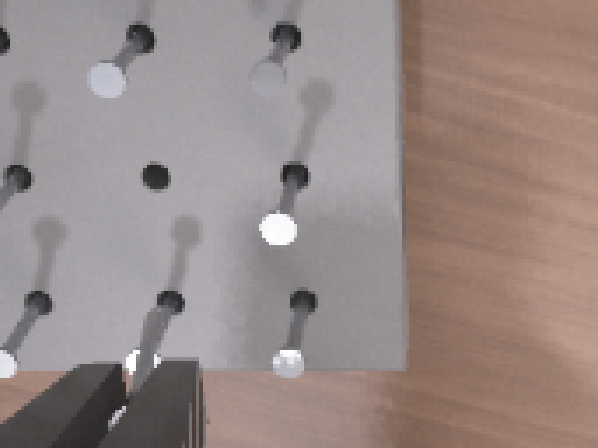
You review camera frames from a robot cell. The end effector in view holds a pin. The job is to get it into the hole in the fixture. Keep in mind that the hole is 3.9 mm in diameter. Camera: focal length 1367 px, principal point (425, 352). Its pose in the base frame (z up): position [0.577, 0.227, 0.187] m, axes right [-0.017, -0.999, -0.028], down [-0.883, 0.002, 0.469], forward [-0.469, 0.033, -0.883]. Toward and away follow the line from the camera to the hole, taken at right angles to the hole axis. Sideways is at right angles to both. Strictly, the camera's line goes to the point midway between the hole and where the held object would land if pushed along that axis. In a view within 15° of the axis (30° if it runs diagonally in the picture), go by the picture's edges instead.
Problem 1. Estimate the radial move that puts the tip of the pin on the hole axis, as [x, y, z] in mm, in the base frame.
[1.6, 7.5, 0.0]

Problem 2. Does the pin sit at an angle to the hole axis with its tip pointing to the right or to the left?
Left

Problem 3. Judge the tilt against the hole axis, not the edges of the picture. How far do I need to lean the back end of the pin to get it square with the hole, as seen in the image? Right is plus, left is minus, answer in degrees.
-5°

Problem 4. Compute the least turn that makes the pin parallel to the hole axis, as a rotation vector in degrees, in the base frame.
[-7, -2, 0]

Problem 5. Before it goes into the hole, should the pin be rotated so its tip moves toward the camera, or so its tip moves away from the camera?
It should be rotated so its tip moves toward the camera.

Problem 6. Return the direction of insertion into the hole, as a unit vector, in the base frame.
[0.00, 0.00, -1.00]

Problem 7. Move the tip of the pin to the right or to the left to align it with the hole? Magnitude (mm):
Left, 7.3 mm

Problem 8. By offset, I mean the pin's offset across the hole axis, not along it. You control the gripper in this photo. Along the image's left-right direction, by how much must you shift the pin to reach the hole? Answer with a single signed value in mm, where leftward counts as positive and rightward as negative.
+7.3 mm

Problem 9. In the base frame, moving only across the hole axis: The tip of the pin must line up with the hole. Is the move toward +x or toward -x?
+x
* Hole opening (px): (156, 177)
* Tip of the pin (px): (155, 307)
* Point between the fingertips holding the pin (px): (146, 387)
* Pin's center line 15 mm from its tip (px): (144, 366)
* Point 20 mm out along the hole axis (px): (123, 234)
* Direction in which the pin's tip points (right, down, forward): [-0.10, -0.44, 0.89]
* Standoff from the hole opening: 37.8 mm
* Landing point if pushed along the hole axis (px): (211, 187)
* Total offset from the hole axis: 7.7 mm
